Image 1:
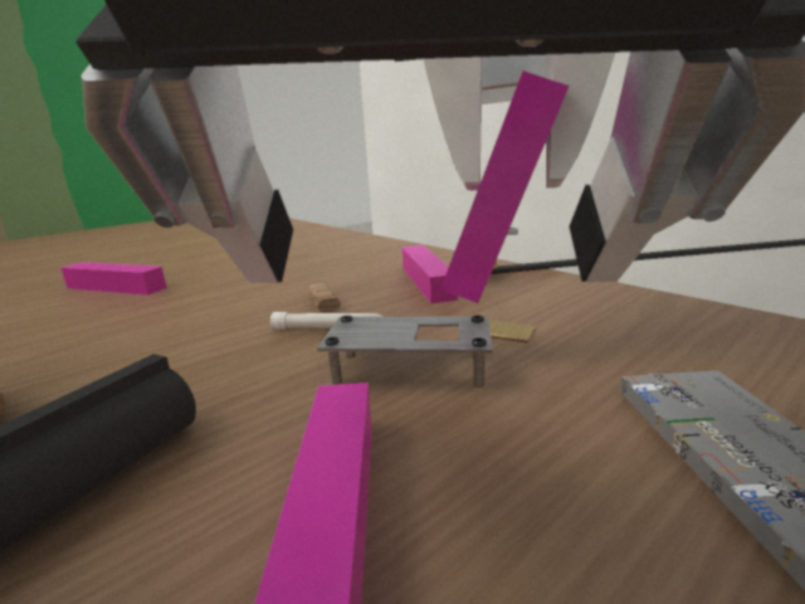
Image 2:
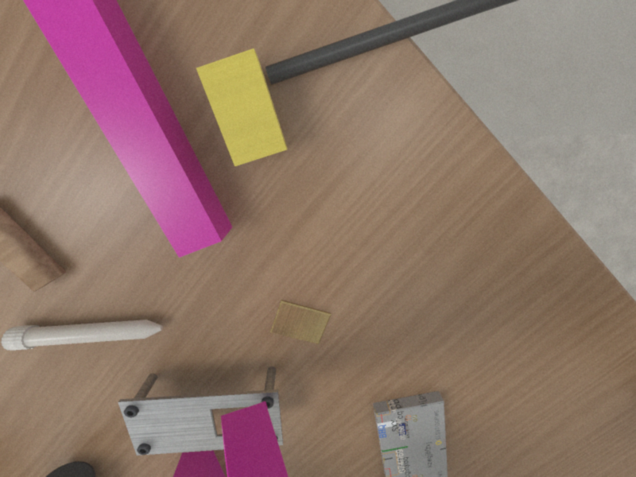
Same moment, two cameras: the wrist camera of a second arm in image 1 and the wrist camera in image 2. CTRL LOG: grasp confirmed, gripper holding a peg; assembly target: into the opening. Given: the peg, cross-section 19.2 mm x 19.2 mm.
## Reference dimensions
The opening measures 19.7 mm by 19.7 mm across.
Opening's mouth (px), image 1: (437, 331)
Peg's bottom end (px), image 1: (460, 290)
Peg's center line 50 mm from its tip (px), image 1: (499, 192)
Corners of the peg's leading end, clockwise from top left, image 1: (444, 278), (479, 291), (478, 303), (440, 289)
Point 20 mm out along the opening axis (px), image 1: (436, 291)
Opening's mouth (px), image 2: (233, 422)
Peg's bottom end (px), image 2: (244, 424)
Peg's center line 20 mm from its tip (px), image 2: (254, 469)
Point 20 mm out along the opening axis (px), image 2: (222, 464)
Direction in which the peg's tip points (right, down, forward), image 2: [-0.40, -0.30, 0.86]
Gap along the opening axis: 15 mm
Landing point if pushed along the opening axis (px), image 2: (250, 396)
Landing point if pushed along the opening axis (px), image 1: (460, 317)

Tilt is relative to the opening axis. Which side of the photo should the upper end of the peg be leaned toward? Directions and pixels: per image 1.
The left.

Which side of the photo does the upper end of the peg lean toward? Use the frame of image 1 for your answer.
The right.

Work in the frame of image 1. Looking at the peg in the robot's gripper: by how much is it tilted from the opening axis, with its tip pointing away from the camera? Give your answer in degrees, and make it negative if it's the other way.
1.1

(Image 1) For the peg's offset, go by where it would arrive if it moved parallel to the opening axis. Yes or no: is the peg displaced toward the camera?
No

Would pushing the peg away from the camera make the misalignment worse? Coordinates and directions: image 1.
Yes

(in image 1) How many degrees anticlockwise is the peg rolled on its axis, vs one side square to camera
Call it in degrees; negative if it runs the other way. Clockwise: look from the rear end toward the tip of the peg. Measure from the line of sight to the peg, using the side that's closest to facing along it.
2.5

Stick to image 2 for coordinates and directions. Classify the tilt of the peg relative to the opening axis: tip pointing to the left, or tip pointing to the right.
Left

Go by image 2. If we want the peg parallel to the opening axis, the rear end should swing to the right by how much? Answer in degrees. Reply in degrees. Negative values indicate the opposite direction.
-20.2
